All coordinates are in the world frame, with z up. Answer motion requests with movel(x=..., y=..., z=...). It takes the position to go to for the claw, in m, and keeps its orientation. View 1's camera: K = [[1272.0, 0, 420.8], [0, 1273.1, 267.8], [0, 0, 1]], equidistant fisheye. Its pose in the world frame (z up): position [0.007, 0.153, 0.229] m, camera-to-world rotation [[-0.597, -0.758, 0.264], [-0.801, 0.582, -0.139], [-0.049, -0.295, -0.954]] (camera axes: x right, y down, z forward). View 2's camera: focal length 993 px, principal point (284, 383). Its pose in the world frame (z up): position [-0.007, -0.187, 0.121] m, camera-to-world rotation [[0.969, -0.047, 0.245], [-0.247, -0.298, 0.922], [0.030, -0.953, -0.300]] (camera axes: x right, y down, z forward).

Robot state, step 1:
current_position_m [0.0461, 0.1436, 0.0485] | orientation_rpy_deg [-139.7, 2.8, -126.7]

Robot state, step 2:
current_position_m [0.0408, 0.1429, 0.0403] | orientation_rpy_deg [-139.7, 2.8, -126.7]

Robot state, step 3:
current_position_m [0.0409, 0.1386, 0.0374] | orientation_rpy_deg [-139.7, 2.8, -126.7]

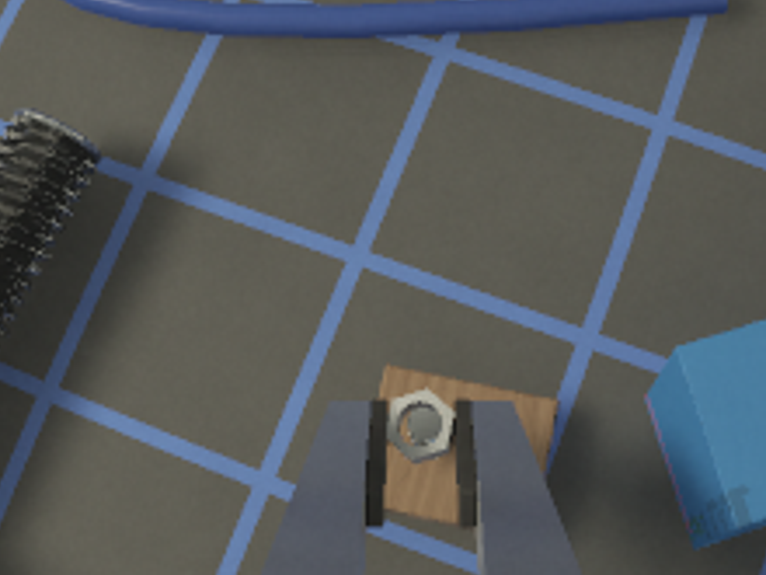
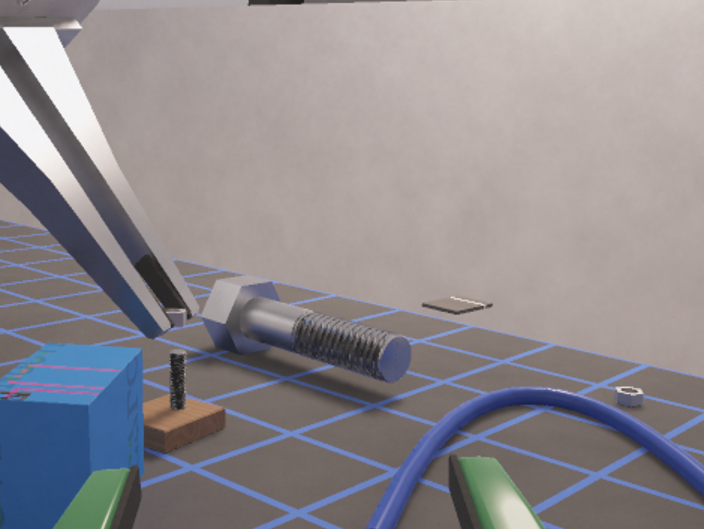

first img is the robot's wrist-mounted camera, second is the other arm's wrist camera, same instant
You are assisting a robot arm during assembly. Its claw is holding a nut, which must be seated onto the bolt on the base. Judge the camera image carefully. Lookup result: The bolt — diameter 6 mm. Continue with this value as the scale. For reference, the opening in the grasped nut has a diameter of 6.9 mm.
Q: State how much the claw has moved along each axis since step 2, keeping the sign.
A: [0.0001, -0.0043, -0.0029]
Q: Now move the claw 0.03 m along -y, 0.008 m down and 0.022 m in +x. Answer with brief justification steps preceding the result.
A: Now at [0.0409, 0.1386, 0.0374]
Move by [0.0220, -0.0300, -0.0080]
x: 0.0409 + 0.0220 = 0.0629
y: 0.1386 - 0.0300 = 0.1086
z: 0.0374 - 0.0080 = 0.0294
=> movel(x=0.0629, y=0.1086, z=0.0294)
